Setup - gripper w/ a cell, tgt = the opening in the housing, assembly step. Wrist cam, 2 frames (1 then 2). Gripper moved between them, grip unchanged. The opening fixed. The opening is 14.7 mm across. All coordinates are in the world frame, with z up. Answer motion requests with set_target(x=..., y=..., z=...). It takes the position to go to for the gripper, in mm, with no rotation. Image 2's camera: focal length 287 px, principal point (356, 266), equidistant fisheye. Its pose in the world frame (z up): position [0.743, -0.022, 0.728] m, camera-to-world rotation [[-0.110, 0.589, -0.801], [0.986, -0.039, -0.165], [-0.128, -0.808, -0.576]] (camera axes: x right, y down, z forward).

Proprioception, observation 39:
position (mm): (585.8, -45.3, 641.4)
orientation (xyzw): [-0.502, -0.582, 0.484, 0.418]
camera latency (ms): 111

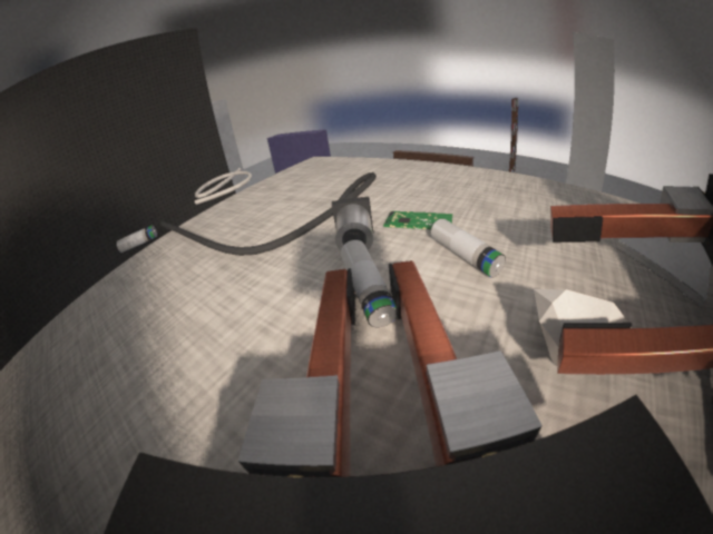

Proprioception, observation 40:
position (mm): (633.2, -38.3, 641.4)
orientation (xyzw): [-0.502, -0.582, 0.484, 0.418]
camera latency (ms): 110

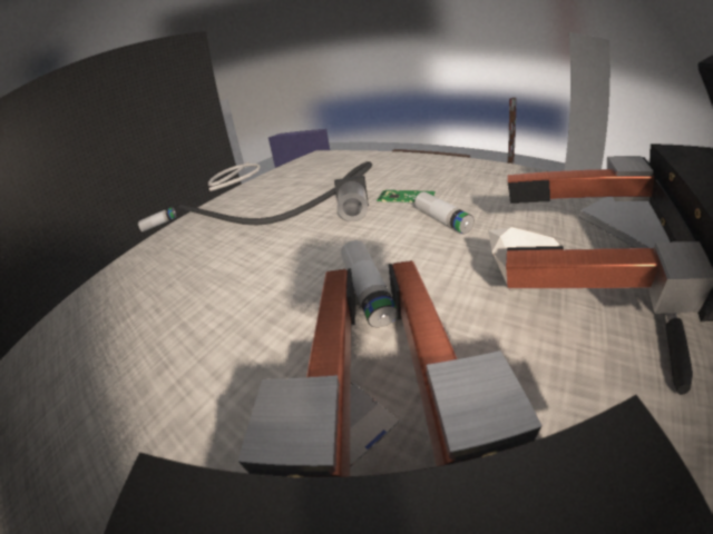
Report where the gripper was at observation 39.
(585.8, -45.3, 641.4)
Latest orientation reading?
[-0.502, -0.582, 0.484, 0.418]
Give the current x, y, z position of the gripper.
(633.2, -38.3, 641.4)
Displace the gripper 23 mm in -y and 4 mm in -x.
set_target(x=629.2, y=-61.3, z=641.4)
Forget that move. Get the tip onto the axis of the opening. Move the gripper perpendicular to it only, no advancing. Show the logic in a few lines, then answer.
Now at (633.2, -38.3, 641.4)
Move by (-0.2, 1.1, 0.3)
x: 633.2 - 0.2 = 633.0
y: -38.3 + 1.1 = -37.2
z: 641.4 + 0.3 = 641.7
Final answer: set_target(x=633.0, y=-37.2, z=641.7)
